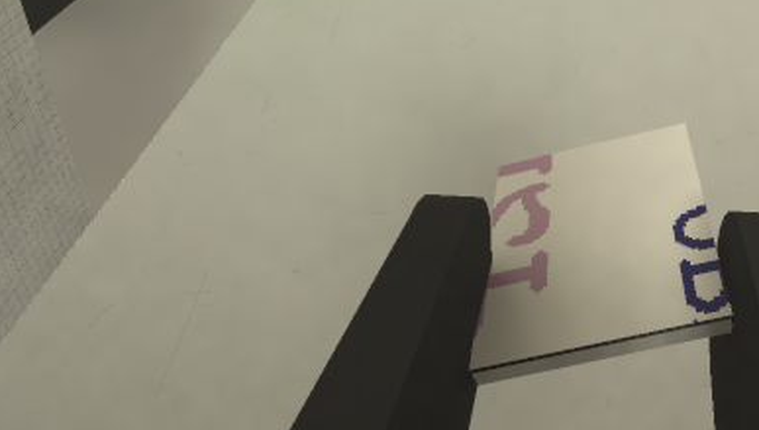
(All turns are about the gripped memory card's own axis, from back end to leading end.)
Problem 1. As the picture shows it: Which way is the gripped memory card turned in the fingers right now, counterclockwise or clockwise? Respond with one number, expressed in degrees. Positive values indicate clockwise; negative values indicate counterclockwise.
-17

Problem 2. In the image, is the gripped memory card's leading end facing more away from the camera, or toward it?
Away

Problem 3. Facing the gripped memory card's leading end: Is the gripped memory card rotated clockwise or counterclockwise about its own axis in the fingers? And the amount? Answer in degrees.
17° clockwise
